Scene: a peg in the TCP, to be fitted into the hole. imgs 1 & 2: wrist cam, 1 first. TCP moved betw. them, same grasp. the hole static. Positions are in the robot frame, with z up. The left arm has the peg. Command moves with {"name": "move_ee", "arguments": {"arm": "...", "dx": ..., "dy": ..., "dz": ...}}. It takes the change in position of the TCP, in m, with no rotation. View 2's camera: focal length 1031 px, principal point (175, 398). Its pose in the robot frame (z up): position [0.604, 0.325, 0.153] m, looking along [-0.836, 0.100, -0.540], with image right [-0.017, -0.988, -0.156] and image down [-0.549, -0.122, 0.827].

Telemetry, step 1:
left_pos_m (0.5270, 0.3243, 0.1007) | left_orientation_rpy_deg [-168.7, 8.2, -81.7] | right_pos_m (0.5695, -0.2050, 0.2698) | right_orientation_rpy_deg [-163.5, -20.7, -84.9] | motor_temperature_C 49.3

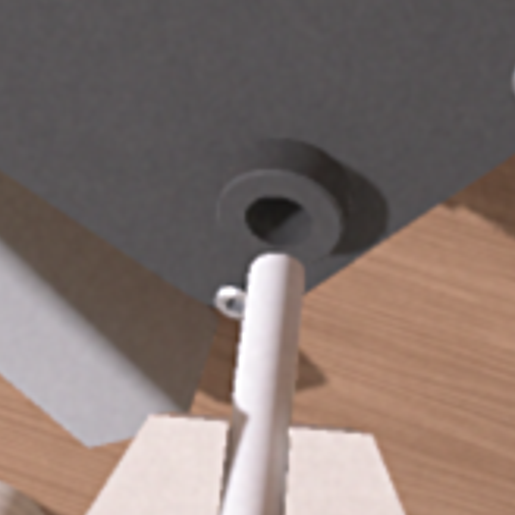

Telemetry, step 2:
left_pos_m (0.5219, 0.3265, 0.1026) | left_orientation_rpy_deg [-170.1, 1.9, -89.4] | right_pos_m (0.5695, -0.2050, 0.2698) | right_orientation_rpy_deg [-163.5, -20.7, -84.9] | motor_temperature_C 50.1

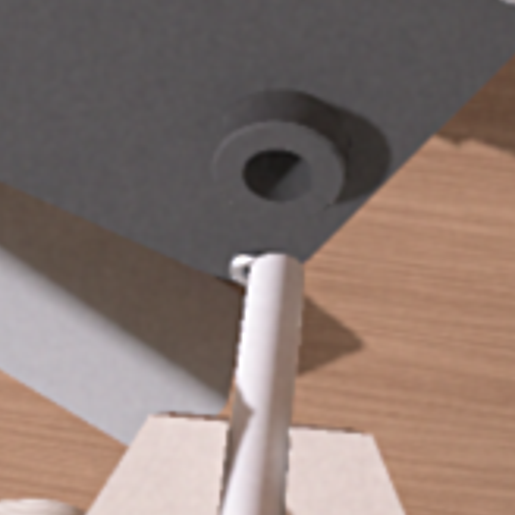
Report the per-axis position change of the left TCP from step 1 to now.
(-0.0051, 0.0022, 0.0019)
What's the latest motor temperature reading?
50.1 C
